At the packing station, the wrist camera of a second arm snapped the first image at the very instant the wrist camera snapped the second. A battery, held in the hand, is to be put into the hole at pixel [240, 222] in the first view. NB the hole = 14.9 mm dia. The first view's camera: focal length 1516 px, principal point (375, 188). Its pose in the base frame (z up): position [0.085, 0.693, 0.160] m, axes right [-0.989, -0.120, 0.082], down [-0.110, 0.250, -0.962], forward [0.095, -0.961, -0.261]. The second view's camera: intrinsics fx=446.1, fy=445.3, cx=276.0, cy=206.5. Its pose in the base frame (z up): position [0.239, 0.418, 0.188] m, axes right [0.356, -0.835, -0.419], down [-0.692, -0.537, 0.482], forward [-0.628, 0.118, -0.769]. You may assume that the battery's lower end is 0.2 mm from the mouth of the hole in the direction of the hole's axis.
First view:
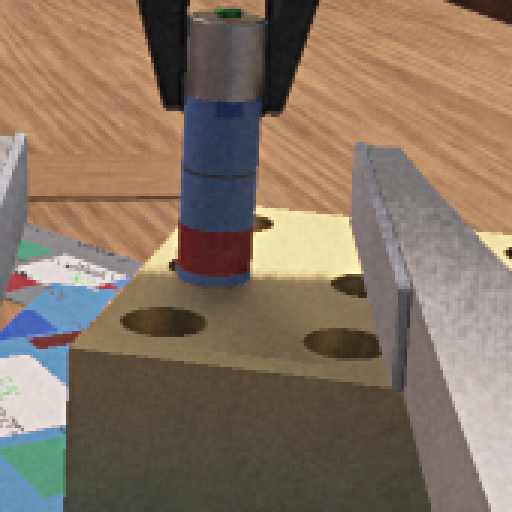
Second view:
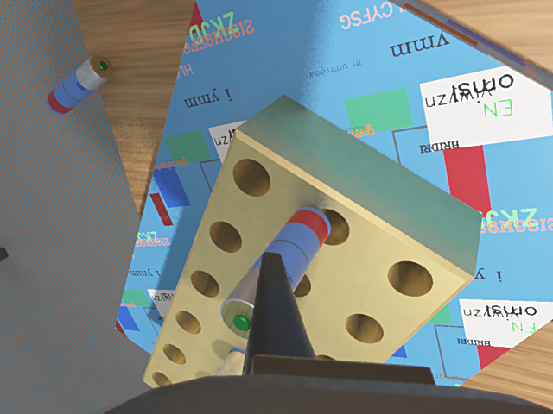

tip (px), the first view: (213, 276)
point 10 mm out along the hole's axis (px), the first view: (242, 177)
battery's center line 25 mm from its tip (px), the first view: (220, 149)
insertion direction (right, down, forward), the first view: [-0.08, 0.96, 0.26]
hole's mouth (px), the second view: (409, 279)
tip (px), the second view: (311, 223)
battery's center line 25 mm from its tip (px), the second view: (281, 265)
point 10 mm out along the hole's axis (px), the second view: (403, 298)
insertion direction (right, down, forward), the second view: [0.42, -0.48, 0.77]
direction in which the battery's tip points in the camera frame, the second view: [0.42, -0.48, 0.77]
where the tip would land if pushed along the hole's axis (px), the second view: (311, 223)
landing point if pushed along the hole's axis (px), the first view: (213, 277)
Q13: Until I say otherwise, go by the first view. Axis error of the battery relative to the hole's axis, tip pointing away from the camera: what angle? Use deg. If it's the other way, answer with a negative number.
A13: 0.0
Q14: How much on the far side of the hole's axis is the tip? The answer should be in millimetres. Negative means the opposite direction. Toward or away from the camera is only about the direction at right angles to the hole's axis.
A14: -37.5
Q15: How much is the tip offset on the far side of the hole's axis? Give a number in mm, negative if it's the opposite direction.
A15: -37.5
